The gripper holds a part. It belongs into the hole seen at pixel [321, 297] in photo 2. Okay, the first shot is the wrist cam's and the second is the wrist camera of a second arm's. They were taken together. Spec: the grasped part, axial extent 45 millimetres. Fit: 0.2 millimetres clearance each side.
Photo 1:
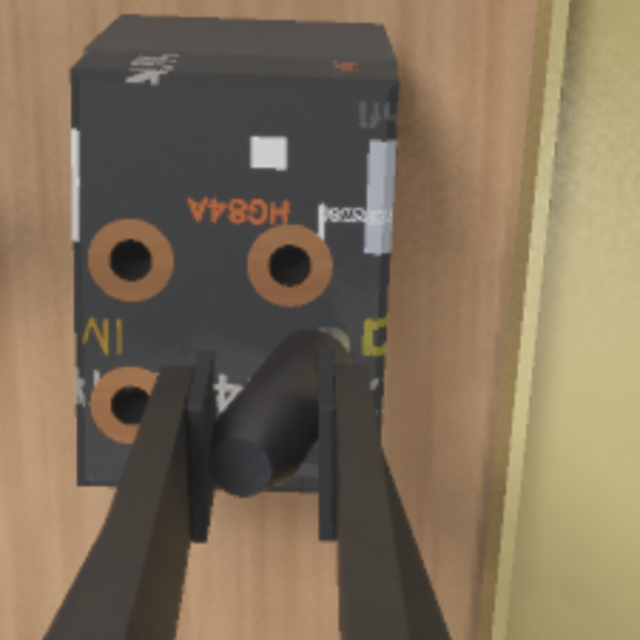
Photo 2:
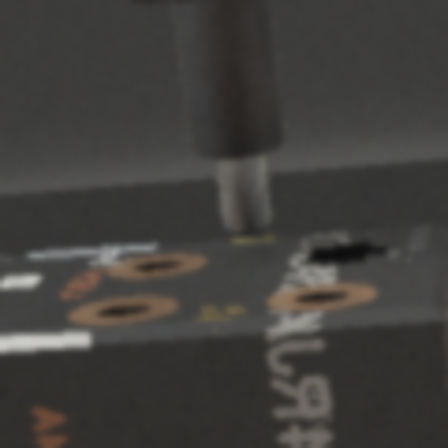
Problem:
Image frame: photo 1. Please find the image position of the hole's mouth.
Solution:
(131, 405)
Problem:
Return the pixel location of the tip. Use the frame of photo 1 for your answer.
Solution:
(331, 343)
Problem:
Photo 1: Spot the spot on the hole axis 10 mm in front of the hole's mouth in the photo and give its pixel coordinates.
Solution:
(123, 431)
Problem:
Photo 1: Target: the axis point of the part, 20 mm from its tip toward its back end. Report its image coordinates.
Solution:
(295, 392)
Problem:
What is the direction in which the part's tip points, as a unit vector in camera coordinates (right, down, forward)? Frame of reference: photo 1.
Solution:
[0.23, -0.33, 0.92]
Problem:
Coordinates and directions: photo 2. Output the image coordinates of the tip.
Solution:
(248, 227)
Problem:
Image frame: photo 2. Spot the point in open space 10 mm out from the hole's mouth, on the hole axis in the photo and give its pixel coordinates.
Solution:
(313, 204)
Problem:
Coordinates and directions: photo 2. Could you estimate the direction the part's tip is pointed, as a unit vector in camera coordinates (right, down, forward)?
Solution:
[0.07, 0.88, 0.47]
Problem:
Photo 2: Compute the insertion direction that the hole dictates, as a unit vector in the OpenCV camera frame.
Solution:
[0.08, 0.97, 0.24]
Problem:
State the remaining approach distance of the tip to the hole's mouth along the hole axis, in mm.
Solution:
2.6 mm
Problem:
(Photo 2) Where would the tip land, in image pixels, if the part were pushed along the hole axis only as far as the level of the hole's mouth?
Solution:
(250, 249)
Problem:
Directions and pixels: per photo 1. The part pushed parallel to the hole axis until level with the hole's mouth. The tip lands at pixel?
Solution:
(331, 337)
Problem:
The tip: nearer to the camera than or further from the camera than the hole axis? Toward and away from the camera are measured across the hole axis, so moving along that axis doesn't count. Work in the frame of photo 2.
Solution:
further
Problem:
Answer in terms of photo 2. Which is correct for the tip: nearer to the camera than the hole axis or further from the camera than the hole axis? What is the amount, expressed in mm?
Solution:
29.0 mm further
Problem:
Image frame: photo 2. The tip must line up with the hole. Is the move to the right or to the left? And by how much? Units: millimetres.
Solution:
7.4 mm right
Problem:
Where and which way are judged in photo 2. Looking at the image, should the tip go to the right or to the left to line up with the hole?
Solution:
right
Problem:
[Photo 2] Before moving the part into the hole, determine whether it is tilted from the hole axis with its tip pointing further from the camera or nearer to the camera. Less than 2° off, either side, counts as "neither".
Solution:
further
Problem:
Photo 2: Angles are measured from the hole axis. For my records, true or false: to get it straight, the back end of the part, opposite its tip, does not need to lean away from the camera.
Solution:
False
